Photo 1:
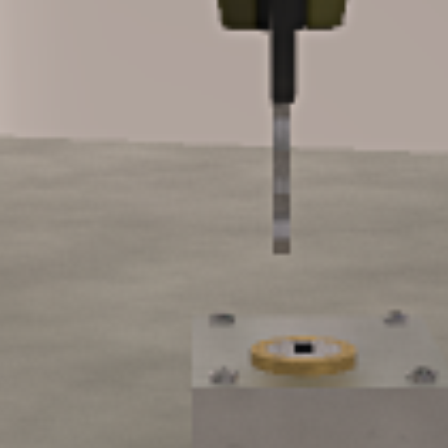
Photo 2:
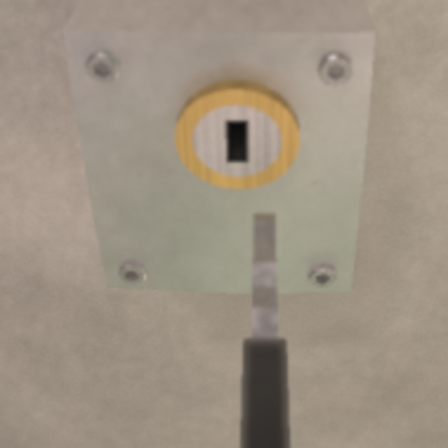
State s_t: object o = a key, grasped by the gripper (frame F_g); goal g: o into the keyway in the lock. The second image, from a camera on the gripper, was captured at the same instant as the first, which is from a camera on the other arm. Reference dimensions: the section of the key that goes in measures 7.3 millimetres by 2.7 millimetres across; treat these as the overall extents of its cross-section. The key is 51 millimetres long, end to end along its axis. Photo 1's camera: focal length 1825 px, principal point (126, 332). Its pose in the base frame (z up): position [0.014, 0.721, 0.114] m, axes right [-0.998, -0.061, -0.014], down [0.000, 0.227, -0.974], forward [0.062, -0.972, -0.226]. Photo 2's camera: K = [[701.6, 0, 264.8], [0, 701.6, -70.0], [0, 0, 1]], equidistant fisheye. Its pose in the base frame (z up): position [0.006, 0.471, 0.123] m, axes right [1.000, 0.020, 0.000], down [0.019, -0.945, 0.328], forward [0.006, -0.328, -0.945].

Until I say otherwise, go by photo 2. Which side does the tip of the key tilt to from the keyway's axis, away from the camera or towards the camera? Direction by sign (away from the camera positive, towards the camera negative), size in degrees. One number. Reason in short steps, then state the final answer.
If it were straight, the key would be seen about 43° from end-on
It's seen about 43° from end-on
Its rear end leans 43 - 43 = 0°
So: 0

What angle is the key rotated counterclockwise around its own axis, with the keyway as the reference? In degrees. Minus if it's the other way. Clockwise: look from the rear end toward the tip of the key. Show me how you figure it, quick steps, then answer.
Across its tip, its midline runs from (253, 219) to (275, 219)
Matched to the keyway, that would run from (253, 219) to (275, 219)
So it's rolled about 0°
So: 0

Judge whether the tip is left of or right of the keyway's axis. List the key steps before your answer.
Tip at (264, 219), keyway at (237, 142)
Gap along the axis ≈ 17.0 mm
Pushed straight in, it lands at (264, 142)
Its miss has a component of 27.5 px right
Scale that way ≈ 6.75 px/mm
Offset = 27.5 / 6.75 = 4.1 mm
So: Right
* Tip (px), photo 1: (280, 252)
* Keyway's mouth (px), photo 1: (303, 348)
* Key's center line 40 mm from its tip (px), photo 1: (281, 17)
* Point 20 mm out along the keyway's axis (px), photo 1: (304, 235)
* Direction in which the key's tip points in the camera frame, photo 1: [0.02, 0.97, 0.22]
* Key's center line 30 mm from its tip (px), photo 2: (265, 417)
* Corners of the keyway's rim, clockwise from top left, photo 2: (225, 120), (248, 120), (248, 162), (226, 162)
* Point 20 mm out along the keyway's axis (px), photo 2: (231, 234)
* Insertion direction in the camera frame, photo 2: [0.00, -0.33, 0.94]
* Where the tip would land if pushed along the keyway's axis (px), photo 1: (280, 348)
